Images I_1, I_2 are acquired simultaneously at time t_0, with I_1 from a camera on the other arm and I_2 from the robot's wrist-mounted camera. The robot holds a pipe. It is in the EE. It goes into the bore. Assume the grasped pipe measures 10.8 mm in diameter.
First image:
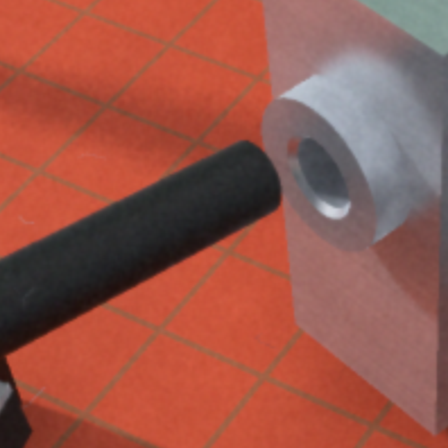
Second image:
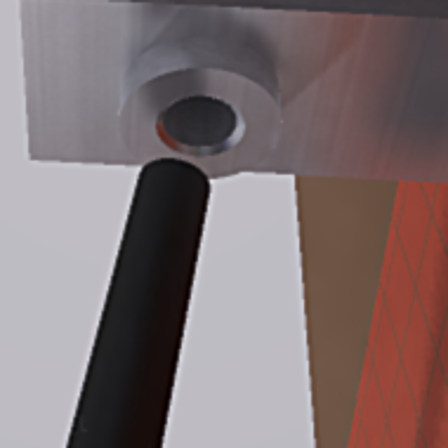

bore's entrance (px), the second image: [200, 127]
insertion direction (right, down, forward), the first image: [0.72, -0.58, 0.39]
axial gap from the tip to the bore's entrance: 9 mm
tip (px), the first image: [255, 177]

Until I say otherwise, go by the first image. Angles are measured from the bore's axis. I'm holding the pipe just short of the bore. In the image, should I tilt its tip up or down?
Up

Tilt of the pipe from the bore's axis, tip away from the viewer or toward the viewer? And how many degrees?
8.0° away

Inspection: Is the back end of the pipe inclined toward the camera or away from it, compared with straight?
The back end is inclined 8.0° toward the camera.

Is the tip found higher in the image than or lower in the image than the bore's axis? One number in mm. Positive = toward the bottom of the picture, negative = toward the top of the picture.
-5

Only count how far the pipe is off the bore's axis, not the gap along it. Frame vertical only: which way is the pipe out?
Toward the top

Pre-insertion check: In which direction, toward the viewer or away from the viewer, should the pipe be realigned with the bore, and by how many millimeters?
Away from the viewer, 1 mm

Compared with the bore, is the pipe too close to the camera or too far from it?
Too close
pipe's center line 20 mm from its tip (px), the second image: [148, 297]
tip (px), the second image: [174, 184]
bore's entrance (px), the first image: [317, 177]
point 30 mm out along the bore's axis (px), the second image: [200, 300]
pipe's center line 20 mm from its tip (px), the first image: [143, 234]
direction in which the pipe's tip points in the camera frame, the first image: [0.68, -0.51, 0.52]
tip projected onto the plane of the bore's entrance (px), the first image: [301, 147]
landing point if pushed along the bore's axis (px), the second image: [175, 139]
